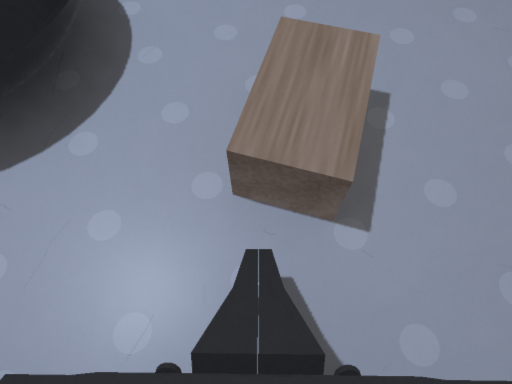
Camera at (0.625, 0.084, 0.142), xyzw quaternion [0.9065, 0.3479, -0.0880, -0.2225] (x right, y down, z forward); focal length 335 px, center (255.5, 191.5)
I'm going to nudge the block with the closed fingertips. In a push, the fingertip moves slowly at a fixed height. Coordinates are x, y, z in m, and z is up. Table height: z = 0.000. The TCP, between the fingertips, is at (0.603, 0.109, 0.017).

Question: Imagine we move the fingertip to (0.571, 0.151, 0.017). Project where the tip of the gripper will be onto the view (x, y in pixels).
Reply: (267, 152)

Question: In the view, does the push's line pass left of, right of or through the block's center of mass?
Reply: Left of it

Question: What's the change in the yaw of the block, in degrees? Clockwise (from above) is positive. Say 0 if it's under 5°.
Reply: 9
